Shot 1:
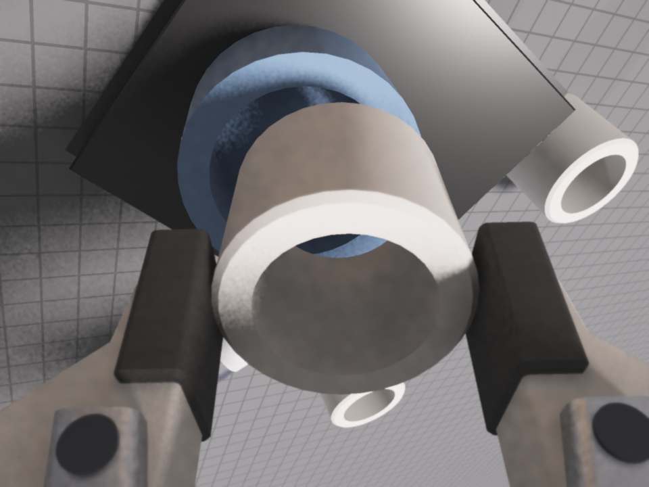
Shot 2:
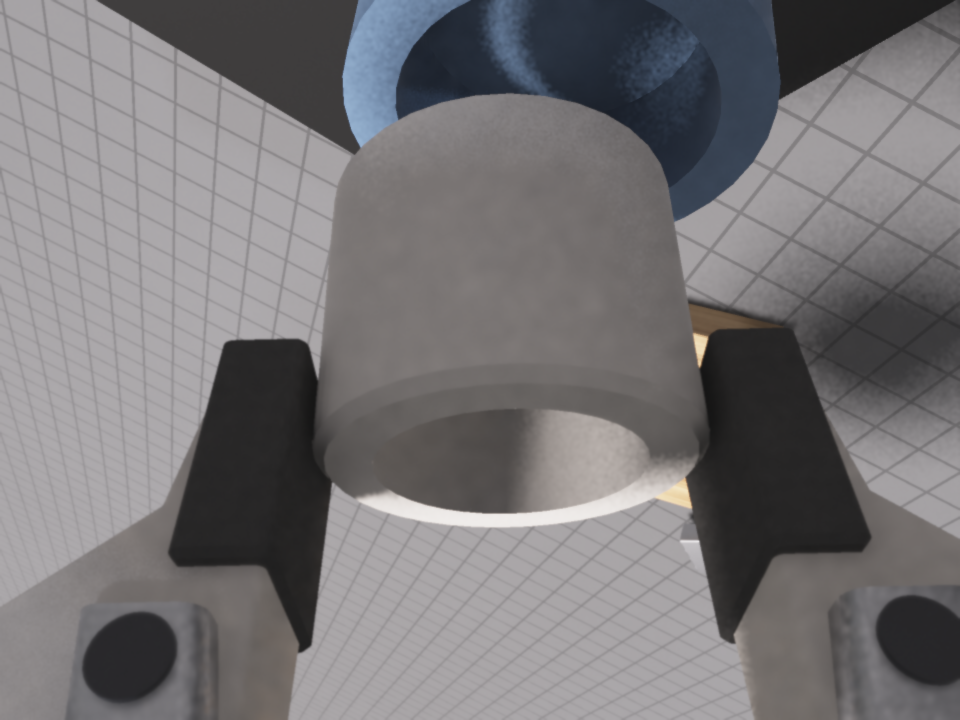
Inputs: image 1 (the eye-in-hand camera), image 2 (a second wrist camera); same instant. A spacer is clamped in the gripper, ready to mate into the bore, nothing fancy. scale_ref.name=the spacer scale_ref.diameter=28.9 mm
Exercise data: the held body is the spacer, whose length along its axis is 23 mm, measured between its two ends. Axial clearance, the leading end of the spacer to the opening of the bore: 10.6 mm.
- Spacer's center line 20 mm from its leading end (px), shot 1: (344, 292)
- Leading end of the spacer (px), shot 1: (338, 200)
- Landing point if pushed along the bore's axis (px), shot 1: (329, 168)
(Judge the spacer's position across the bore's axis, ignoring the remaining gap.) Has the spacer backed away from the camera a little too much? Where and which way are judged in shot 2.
Yes
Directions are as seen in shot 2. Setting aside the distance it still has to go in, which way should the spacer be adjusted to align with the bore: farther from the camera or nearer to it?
Nearer
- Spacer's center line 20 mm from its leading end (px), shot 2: (509, 430)
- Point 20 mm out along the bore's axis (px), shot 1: (316, 247)
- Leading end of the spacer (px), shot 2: (501, 221)
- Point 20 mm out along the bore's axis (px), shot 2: (544, 307)
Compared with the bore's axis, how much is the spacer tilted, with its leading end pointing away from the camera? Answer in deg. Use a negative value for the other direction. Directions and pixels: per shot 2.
+2
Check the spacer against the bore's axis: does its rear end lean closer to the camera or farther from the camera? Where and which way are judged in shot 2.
Closer
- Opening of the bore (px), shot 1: (303, 178)
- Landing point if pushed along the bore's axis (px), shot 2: (509, 129)
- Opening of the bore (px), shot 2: (555, 120)
